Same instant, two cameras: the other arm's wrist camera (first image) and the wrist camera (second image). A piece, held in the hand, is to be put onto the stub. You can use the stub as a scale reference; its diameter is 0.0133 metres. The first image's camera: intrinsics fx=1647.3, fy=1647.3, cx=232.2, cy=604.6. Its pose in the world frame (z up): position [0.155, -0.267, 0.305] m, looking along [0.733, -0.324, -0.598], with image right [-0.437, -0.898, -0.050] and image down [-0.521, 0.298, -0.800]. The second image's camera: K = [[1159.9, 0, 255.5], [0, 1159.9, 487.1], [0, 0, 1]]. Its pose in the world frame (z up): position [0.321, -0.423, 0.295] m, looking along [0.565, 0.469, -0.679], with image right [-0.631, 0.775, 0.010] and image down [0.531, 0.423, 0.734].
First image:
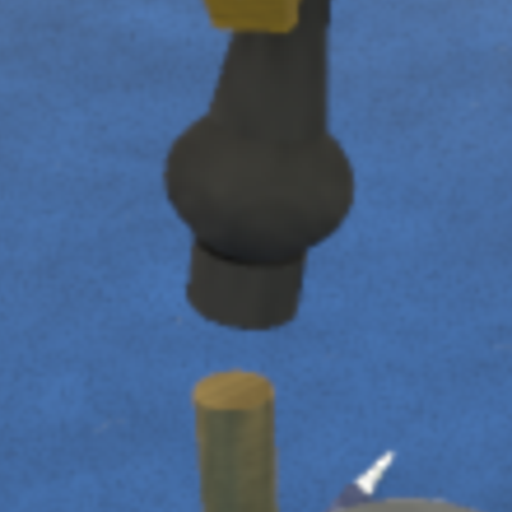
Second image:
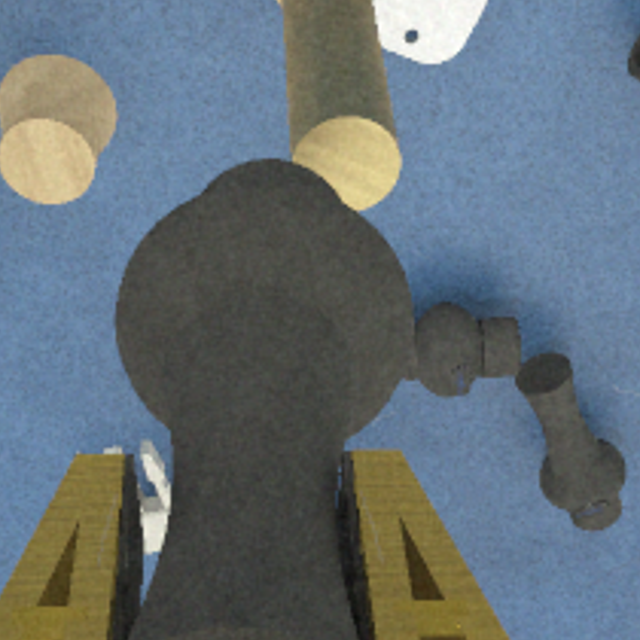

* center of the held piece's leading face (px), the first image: (242, 302)
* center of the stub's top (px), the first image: (233, 390)
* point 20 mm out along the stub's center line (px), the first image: (226, 279)
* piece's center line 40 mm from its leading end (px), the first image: (275, 66)
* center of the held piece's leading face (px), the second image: (269, 235)
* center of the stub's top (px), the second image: (345, 166)
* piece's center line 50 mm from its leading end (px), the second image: (253, 501)
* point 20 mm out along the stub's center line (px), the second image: (357, 266)
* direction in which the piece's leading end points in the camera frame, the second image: [0.04, -0.61, 0.79]
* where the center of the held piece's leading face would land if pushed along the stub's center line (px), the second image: (268, 182)
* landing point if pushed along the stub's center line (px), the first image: (245, 362)
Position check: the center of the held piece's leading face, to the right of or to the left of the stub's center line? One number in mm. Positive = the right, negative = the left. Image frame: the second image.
-10
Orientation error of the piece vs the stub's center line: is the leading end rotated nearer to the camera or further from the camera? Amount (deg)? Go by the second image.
further, 9.9 deg
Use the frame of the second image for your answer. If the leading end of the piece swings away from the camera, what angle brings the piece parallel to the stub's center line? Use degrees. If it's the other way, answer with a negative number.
-9.9
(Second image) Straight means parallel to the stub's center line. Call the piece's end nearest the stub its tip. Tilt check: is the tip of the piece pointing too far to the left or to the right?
right
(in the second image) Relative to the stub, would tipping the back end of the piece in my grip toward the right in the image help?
Yes
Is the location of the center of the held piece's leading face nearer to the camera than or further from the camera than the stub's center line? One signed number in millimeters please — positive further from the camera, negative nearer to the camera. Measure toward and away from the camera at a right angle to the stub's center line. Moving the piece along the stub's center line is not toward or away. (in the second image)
1
